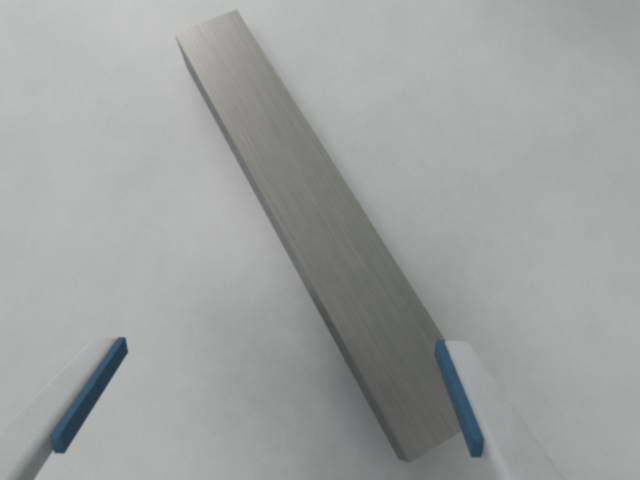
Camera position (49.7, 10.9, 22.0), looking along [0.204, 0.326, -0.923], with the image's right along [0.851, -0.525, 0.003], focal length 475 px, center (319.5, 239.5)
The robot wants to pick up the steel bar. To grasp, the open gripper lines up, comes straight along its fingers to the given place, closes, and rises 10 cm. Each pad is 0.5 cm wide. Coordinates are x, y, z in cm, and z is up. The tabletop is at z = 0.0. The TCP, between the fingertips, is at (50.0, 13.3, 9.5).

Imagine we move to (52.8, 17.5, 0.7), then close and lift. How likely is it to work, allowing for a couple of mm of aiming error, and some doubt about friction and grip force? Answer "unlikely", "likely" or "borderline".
unlikely

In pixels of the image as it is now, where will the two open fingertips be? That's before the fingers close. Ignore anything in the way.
(218, 272) and (387, 273)

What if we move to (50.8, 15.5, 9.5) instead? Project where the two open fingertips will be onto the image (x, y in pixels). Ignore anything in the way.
(123, 263) and (410, 265)

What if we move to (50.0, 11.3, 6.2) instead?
(193, 420) and (450, 423)

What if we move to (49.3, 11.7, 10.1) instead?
(115, 418) and (455, 421)
